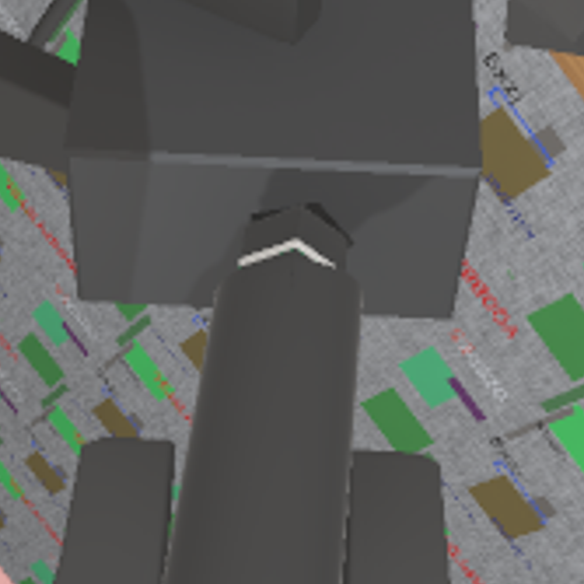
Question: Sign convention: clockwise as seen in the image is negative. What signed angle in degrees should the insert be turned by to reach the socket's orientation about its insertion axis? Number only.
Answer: -14.7

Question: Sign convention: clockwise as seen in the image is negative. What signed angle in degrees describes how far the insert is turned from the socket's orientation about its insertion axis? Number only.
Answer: 14.7

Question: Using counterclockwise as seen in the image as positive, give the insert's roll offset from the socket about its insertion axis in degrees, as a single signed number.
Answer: 14.7

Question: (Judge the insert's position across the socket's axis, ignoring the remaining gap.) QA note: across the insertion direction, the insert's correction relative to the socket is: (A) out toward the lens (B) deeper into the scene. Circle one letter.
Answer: B

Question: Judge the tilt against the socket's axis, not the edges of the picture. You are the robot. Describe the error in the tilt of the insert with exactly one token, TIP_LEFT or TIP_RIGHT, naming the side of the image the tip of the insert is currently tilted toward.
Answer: TIP_RIGHT
